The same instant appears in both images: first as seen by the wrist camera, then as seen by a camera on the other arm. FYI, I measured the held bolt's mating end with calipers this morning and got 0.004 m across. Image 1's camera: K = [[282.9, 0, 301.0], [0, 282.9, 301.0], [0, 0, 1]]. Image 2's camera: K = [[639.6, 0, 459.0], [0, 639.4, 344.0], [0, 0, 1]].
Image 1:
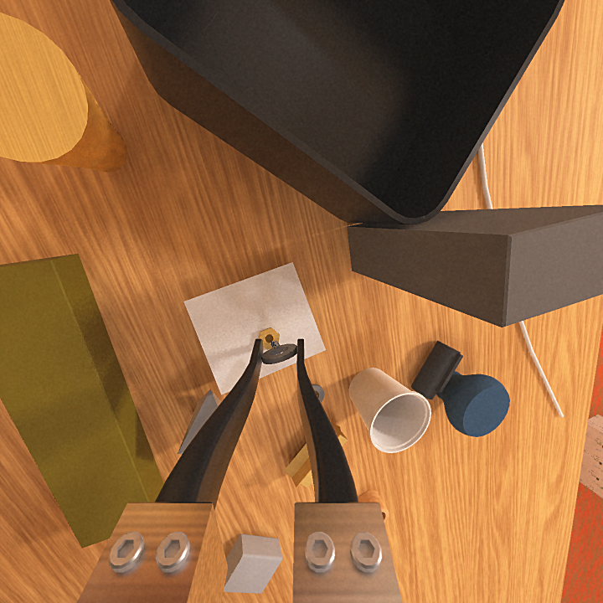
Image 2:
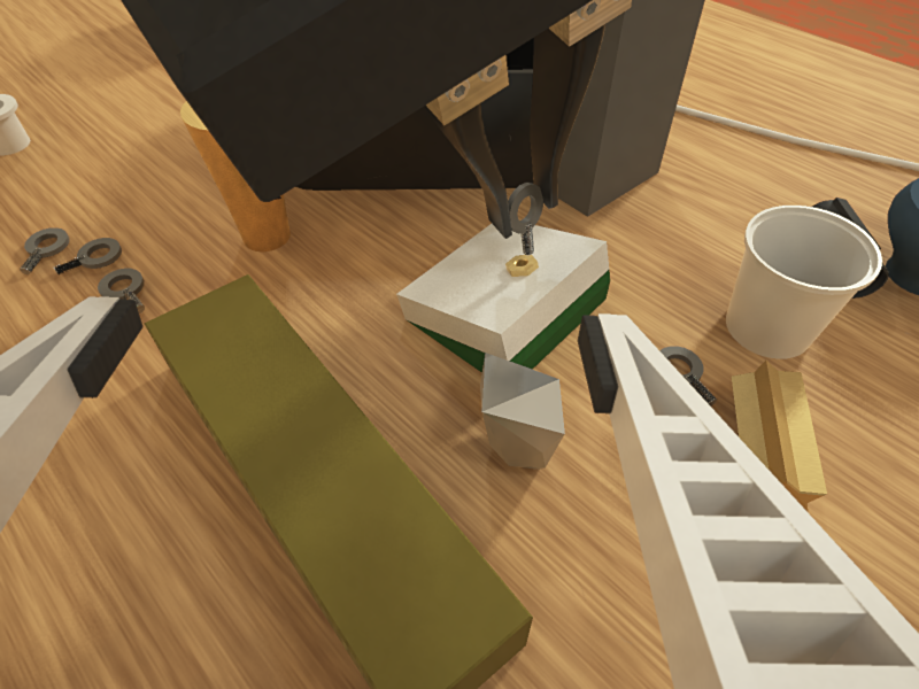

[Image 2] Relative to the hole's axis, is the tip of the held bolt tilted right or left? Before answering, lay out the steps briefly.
Tip at (528, 252)
20 mm back along its center line: (523, 200)
If it were straight, that would be at (518, 199)
The difference has a component of 4.5 px right
At about 3.14 px/mm, that's 4.5 / 3.14 = 1.4 mm
Its rear end leans asin(1.4 / 20) = 4° that way, so its tip points left
Answer: Left
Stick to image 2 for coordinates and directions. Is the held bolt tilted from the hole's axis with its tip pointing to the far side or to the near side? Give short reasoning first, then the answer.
Tip at (528, 252)
20 mm back along its center line: (523, 200)
If it were straight, that would be at (518, 199)
The difference has a component of 1.9 px to the near side
At about 1.39 px/mm, that's 1.9 / 1.39 = 1.4 mm
Its rear end leans asin(1.4 / 20) = 4° that way, so its tip points to the far side
Answer: Far side
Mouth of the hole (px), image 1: (269, 338)
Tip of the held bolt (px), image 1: (274, 344)
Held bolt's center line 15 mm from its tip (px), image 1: (278, 352)
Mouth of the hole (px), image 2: (521, 262)
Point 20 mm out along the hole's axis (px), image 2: (511, 211)
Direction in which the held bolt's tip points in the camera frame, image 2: [0.15, 0.73, 0.66]
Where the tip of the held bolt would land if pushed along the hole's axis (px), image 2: (530, 262)
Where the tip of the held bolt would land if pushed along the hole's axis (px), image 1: (274, 343)
